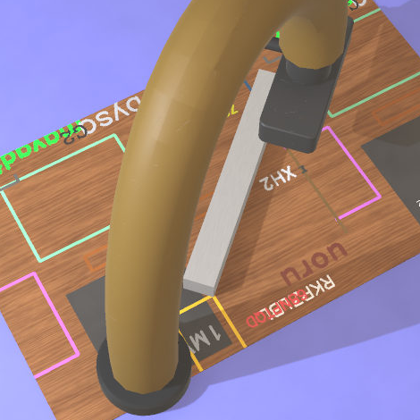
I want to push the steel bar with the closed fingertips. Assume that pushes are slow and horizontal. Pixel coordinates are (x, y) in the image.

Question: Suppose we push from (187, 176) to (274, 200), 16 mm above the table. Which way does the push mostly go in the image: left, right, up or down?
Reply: right

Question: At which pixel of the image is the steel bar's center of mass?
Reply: (237, 177)

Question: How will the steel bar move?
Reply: It slides, and turns counterclockwise by about 25° (seen from above).
